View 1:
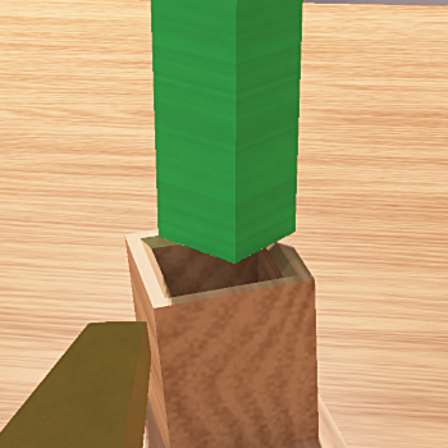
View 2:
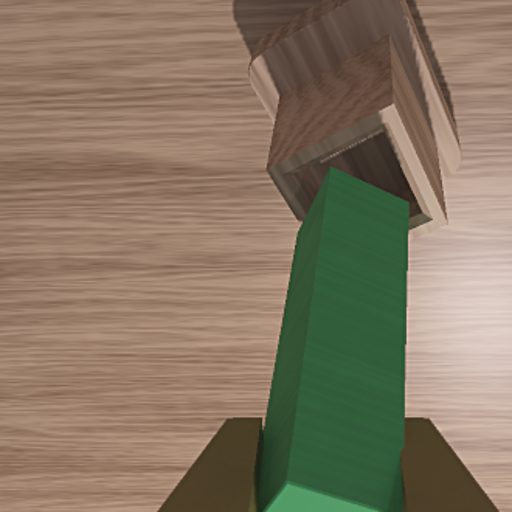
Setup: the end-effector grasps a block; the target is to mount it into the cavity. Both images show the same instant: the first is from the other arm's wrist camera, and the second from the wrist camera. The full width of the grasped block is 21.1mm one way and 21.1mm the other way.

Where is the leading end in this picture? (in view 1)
(227, 235)
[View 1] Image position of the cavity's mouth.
(216, 256)
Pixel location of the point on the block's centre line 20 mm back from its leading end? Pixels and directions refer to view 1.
(227, 146)
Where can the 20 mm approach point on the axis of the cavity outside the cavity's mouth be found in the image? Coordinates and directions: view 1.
(209, 170)
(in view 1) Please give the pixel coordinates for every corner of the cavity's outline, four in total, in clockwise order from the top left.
(150, 240), (255, 223), (285, 272), (172, 292)
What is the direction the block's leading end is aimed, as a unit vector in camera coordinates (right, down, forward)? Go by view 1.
[-0.04, 0.86, 0.51]
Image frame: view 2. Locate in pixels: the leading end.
(351, 217)
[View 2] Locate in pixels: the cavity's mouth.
(359, 198)
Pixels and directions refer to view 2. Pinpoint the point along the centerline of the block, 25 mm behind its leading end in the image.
(344, 283)
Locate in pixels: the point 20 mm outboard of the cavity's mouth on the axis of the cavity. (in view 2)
(359, 243)
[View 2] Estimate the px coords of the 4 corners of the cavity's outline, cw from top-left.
(293, 178), (383, 132), (423, 216), (339, 254)
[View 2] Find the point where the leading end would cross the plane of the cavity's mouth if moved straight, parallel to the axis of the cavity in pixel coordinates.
(351, 209)
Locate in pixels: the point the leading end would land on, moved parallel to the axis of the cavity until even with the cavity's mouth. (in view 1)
(228, 249)
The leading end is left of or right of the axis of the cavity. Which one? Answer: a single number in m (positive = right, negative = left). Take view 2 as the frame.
-0.0019
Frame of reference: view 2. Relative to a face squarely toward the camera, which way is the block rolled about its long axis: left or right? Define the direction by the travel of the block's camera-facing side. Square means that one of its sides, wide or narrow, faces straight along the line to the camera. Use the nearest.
Right
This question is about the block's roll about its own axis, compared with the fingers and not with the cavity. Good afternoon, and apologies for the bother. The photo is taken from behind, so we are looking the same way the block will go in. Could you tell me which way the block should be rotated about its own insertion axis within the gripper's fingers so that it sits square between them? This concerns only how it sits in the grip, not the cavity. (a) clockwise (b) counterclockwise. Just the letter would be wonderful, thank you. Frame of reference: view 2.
b
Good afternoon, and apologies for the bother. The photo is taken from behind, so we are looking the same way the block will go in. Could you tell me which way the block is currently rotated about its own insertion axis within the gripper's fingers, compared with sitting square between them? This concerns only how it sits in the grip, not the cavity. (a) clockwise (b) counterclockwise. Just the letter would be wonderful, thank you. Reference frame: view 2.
a
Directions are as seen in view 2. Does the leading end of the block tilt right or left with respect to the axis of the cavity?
Right
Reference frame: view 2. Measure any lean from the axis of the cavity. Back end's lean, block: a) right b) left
b
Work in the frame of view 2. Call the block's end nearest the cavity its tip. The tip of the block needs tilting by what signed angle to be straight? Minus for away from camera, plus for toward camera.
-4°
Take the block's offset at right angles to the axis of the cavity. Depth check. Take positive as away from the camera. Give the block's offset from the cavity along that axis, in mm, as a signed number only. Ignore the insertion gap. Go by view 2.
+3.3
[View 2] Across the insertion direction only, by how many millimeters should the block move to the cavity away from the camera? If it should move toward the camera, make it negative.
-3.3 mm
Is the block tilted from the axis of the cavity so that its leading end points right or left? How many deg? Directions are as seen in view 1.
4° left
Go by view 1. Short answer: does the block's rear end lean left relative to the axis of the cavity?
No
